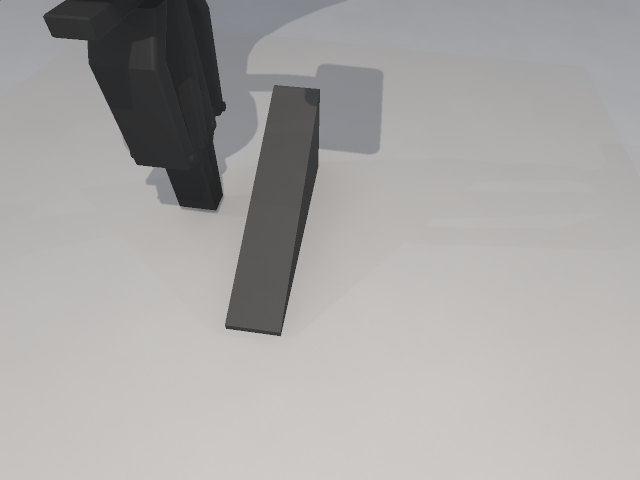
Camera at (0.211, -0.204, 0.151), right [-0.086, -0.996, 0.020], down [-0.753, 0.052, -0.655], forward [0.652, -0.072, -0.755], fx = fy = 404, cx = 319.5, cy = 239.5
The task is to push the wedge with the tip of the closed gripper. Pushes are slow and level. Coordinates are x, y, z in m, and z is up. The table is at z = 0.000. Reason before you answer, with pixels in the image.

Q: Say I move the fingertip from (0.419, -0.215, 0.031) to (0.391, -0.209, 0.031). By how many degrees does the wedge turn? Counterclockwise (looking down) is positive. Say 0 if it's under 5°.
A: Center of mass: (284, 187)
Path: (303, 100) to (294, 130)
The line of the push goes through the center of mass.
That leaves almost no lever to turn it.
Answer: 0
